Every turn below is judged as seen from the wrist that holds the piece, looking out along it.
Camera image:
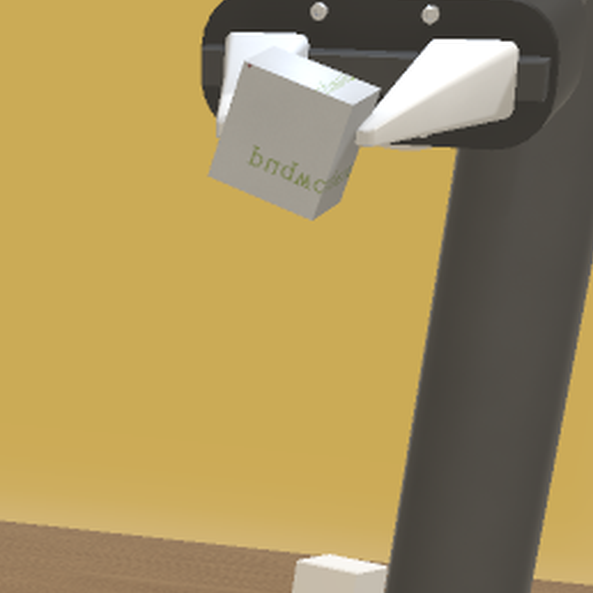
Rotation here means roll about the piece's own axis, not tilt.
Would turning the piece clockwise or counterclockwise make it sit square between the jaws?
clockwise
